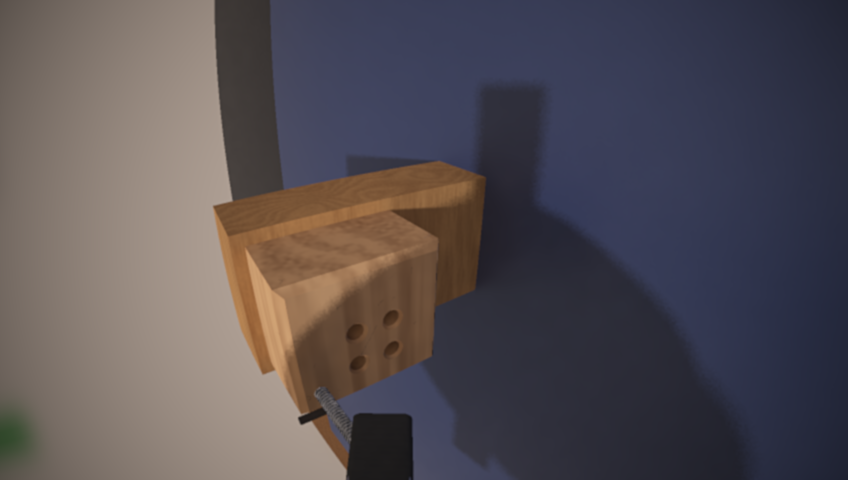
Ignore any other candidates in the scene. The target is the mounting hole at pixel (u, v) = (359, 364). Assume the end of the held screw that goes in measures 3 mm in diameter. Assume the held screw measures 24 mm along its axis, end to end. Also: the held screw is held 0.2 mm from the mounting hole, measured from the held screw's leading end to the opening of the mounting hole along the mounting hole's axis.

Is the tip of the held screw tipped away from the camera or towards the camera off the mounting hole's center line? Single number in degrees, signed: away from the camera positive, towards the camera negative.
+1
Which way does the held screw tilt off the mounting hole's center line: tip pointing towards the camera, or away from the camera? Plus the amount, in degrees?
away, 1°
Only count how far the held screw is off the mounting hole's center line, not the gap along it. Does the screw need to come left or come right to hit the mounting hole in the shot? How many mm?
Right, 9.8 mm
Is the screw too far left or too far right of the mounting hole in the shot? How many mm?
Left, 9.8 mm
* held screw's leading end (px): (320,391)
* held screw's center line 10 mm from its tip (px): (344,425)
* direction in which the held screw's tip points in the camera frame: [-0.60, -0.35, 0.72]
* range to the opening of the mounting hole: 8.2 cm
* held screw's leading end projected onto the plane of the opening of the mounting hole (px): (320,391)
